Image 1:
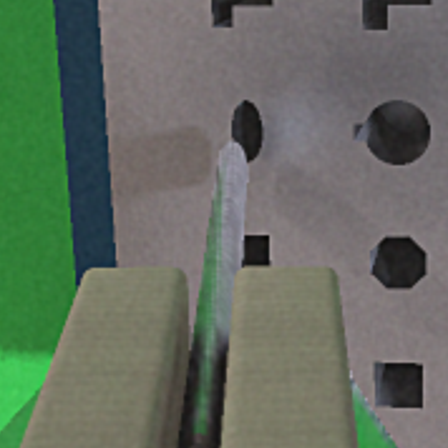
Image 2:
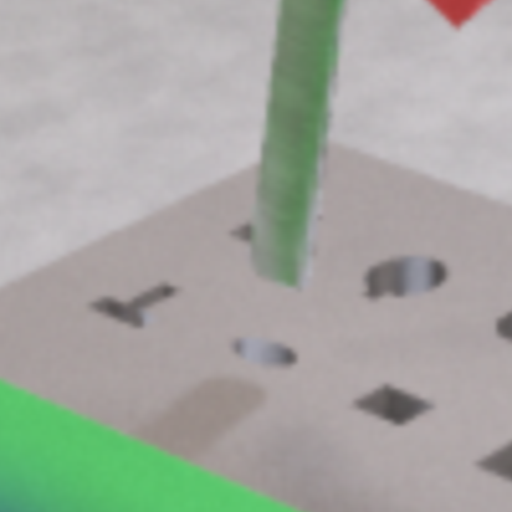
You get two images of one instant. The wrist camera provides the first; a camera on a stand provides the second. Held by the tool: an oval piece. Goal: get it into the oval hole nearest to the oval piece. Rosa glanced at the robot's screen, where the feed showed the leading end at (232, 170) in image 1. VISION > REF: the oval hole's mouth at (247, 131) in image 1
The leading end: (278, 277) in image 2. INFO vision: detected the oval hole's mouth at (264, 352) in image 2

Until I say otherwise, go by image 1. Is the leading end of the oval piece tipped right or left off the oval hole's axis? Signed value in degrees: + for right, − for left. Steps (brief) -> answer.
Leading end at (232, 170)
50 mm back along its center line: (216, 321)
If it were straight, that would be at (129, 282)
The difference has a component of 83.7 px right
At about 9.3 px/mm, that's 83.7 / 9.3 = 9.0 mm
Its rear end leans asin(9.0 / 50) = 10° that way, so its leading end points left
=> -10

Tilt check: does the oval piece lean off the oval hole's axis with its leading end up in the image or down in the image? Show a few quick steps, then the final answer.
Leading end at (232, 170)
50 mm back along its center line: (216, 321)
If it were straight, that would be at (129, 282)
The difference has a component of 38.8 px down in the image
At about 8.95 px/mm, that's 38.8 / 8.95 = 4.3 mm
Its rear end leans asin(4.3 / 50) = 5° that way, so its leading end points up in the image
=> Up

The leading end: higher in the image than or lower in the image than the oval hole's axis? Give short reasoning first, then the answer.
Leading end at (232, 170), oval hole at (247, 131)
Gap along the axis ≈ 10.7 mm
Pushed straight in, it lands at (247, 153)
Its miss has a component of 22.4 px down in the image
Scale that way ≈ 6.42 px/mm
Offset = 22.4 / 6.42 = 3.5 mm
=> Lower
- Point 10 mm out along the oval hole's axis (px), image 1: (232, 145)
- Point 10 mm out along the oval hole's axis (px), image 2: (257, 274)
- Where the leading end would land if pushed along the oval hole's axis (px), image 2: (285, 361)

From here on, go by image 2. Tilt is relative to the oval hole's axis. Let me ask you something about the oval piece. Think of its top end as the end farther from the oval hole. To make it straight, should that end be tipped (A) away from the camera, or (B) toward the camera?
B

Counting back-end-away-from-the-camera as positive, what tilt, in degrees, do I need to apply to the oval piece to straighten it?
-3 degrees
